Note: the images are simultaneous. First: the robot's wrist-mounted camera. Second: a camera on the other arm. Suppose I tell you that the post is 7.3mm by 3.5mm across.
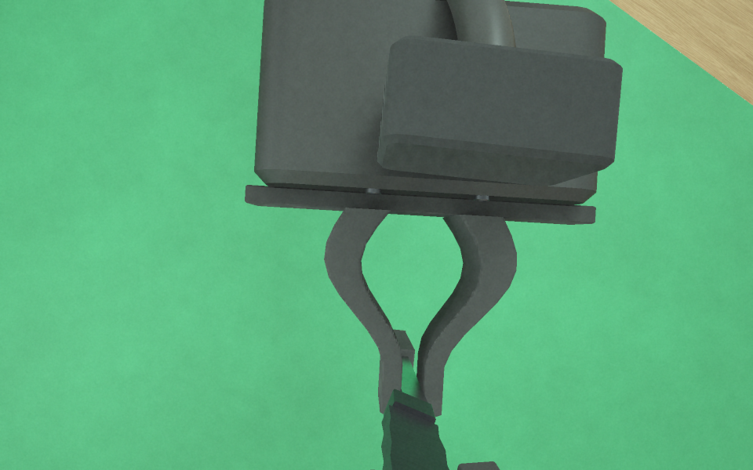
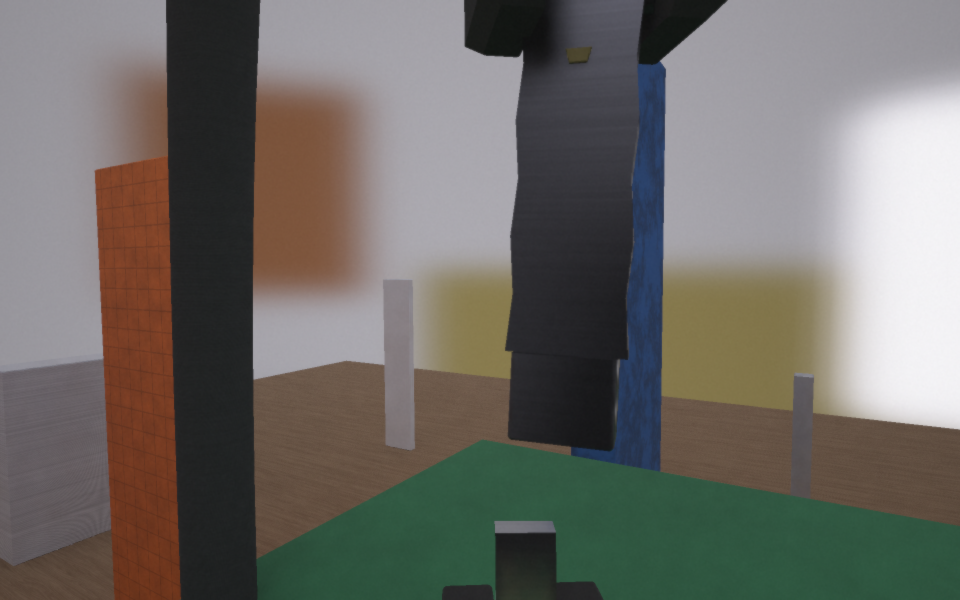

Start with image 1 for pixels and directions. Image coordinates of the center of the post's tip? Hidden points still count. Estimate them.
[415, 408]
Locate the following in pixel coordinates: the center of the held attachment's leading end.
[407, 409]
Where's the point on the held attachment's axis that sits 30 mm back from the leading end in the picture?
[415, 463]
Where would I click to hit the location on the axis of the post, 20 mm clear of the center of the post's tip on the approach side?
[425, 437]
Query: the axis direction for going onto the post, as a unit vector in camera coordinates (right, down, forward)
[-0.04, 0.02, 1.00]
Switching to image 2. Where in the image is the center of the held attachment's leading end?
[563, 437]
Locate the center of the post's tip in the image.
[524, 526]
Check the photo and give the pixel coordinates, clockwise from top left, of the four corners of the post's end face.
[494, 521], [552, 520], [556, 532], [495, 532]
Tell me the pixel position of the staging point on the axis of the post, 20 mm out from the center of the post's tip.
[523, 365]
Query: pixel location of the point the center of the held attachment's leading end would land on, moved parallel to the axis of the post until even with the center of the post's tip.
[564, 540]
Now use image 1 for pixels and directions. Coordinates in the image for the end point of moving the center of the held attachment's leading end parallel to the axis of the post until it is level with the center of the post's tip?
[403, 394]
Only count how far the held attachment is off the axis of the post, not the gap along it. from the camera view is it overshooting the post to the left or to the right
to the left
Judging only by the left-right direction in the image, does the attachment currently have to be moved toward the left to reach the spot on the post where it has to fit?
No
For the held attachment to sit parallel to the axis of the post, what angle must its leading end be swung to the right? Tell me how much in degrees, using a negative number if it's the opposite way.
-3
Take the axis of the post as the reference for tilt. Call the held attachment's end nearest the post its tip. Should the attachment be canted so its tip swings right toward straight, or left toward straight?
Left
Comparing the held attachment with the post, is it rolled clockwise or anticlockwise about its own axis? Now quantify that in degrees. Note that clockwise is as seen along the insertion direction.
clockwise, 16°
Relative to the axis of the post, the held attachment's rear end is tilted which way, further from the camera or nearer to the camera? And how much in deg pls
nearer, 1°
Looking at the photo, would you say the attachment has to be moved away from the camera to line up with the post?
Yes
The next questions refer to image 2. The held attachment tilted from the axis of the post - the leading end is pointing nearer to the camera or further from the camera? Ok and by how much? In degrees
nearer, 1°
